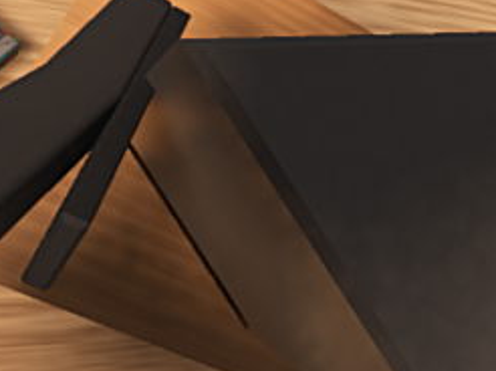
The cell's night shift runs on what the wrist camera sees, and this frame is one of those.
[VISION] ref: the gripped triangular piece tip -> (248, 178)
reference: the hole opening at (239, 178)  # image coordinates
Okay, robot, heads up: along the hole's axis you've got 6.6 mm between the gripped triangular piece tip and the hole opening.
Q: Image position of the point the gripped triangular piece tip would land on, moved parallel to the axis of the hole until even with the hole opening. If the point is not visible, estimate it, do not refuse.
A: (239, 178)

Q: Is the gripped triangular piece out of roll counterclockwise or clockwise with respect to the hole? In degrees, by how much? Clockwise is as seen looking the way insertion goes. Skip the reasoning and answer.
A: 0 degrees

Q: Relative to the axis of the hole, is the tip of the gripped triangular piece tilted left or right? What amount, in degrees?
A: 0 degrees

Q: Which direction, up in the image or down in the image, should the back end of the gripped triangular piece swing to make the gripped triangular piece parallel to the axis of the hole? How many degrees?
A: 0 degrees

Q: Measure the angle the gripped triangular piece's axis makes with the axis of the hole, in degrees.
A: 0 degrees

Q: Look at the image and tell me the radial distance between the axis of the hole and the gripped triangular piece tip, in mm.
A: 0.0 mm
